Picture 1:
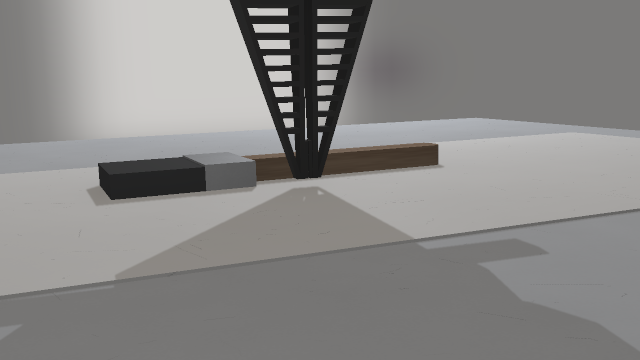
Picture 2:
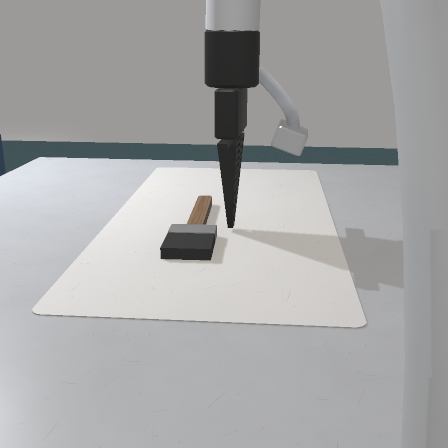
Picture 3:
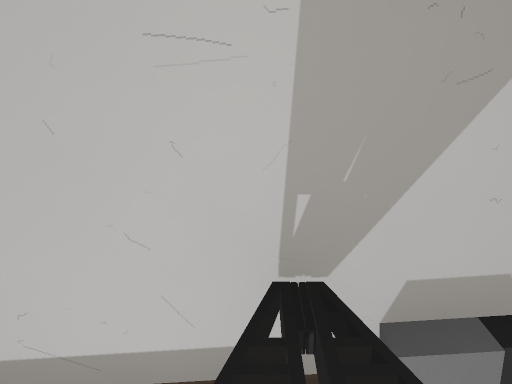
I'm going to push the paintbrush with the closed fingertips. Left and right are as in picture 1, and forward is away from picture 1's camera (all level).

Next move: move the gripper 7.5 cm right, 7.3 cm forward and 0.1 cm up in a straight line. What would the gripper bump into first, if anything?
The paintbrush
